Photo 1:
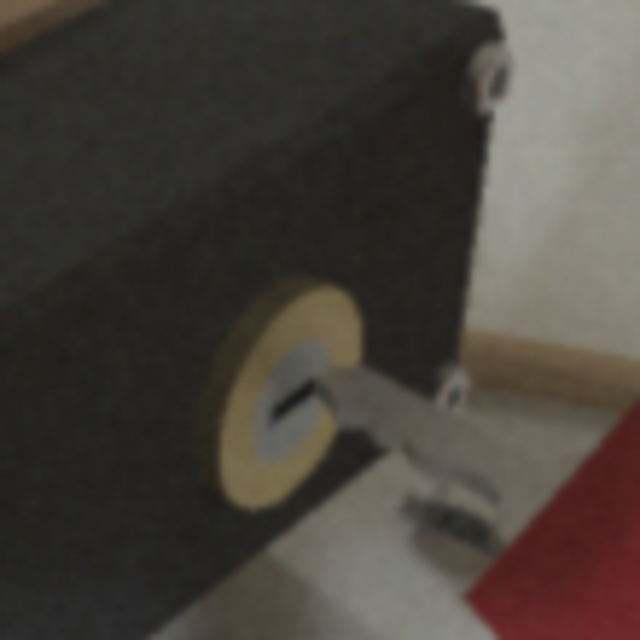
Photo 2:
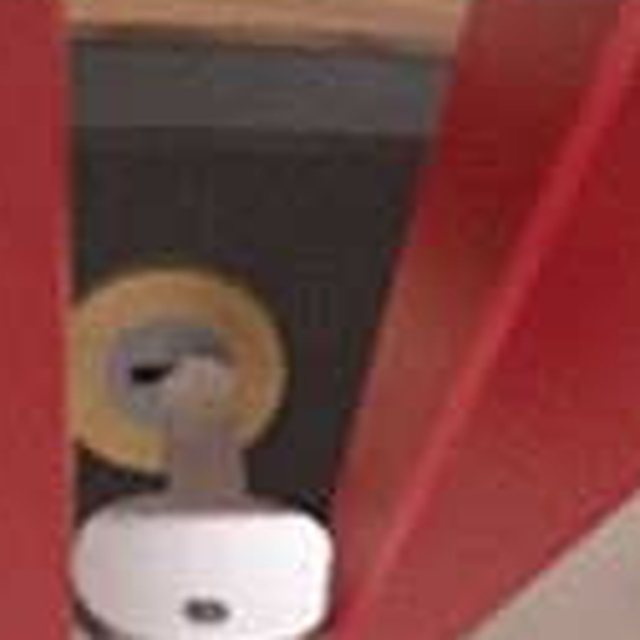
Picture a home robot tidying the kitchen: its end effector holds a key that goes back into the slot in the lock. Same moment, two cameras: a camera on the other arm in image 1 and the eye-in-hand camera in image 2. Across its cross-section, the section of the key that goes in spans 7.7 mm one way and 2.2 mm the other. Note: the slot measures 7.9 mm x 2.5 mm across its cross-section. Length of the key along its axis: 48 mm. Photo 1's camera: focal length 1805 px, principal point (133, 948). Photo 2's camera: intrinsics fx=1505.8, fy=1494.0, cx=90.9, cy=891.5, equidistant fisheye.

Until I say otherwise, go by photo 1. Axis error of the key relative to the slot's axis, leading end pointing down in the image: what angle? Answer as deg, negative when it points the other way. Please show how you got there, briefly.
Leading end at (320, 380)
20 mm back along its center line: (470, 461)
If it were straight, that would be at (475, 453)
The difference has a component of 9.6 px down in the image
At about 10.29 px/mm, that's 9.6 / 10.29 = 0.9 mm
Its tail end leans asin(0.9 / 20) = 3° that way, so its leading end points up in the image
Answer: -3
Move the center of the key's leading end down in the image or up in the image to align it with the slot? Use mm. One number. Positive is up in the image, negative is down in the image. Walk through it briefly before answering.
Leading end at (320, 380), slot at (292, 401)
Gap along the axis ≈ 1.5 mm
Pushed straight in, it lands at (309, 374)
Its miss has a component of 31.3 px up in the image
Scale that way ≈ 9.79 px/mm
Offset = 31.3 / 9.79 = 3.2 mm
Answer: -3.2
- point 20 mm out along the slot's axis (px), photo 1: (445, 475)
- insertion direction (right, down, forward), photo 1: [-0.75, -0.51, 0.42]
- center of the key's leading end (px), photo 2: (195, 366)
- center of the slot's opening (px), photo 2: (167, 374)
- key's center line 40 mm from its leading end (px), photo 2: (204, 601)
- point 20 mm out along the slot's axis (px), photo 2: (176, 472)
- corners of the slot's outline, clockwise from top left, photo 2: (129, 363), (206, 364), (205, 385), (129, 384)
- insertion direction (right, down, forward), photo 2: [0.00, -0.74, 0.67]
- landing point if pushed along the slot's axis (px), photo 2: (195, 359)
